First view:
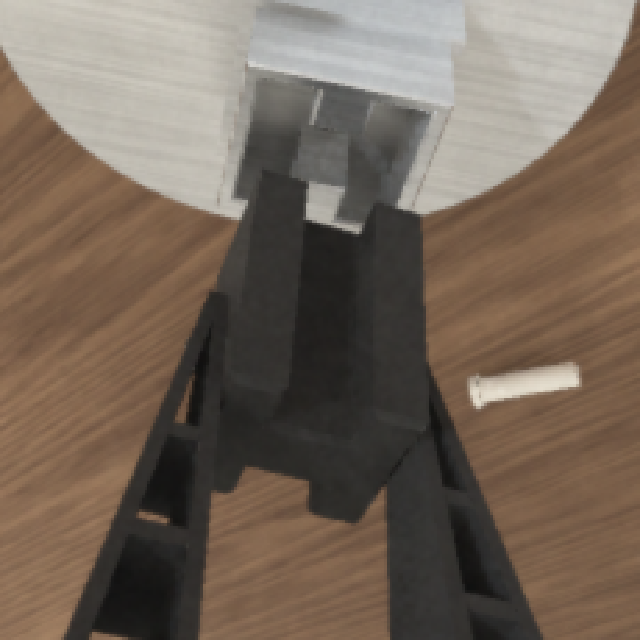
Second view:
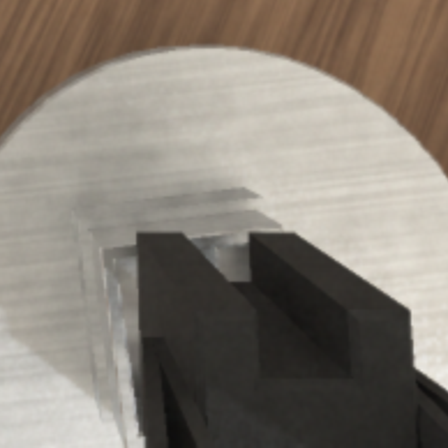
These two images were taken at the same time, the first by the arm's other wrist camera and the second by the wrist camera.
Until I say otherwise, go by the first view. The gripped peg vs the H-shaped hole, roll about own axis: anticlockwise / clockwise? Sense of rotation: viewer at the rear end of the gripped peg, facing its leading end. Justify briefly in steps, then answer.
Across its leading end, its midline runs from (244, 222) to (385, 262)
Matched to the H-shaped hole, that would run from (242, 228) to (388, 256)
So it's rolled about 6° clockwise
Final answer: Clockwise
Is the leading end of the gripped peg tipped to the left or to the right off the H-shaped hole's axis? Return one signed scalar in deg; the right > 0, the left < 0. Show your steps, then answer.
Leading end at (316, 242)
30 mm back along its center line: (301, 411)
If it were straight, that would be at (300, 416)
The difference has a component of 0.8 px to the right
At about 7.7 px/mm, that's 0.8 / 7.7 = 0.1 mm
Its rear end leans asin(0.1 / 30) = 0° that way
Final answer: 0
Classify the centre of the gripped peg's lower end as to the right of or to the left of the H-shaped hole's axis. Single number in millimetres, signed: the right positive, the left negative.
-0.8
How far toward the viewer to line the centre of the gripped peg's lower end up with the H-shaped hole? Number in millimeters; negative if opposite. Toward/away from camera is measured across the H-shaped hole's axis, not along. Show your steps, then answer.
The first view: leading end at (316, 242), H-shaped hole at (328, 159)
The second view: leading end at (217, 314), H-shaped hole at (206, 336)
Let g be the gap along the axis, d the offset away from the first view's camera, and s the offset to the right in the first view
s ≈ -0.8 mm
In the first view it looks 12.8 mm out along the axis: 0.69 g + 0.73 d = 12.8
In the second view it looks -1.2 mm out along the axis: 0.37 g - 0.85 d - 0.36 s = -1.2
Solving: g = 11.4 mm, d = 6.7 mm
Final answer: 6.7
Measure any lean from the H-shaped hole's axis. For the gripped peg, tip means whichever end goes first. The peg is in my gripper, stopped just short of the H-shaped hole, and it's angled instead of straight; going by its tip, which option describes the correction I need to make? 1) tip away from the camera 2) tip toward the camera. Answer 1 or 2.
2
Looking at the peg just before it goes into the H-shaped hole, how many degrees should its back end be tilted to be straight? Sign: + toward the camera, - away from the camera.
-2°
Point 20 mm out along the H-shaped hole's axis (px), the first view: (320, 256)
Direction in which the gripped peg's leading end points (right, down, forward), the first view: [0.07, -0.60, 0.80]
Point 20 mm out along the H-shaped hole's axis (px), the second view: (242, 383)
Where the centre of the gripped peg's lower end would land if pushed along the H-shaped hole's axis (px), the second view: (198, 293)
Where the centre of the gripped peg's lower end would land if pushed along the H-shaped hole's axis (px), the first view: (320, 189)
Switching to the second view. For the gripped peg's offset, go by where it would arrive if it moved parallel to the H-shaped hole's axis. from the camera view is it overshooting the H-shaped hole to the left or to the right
to the left
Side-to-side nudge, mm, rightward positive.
1.0 mm
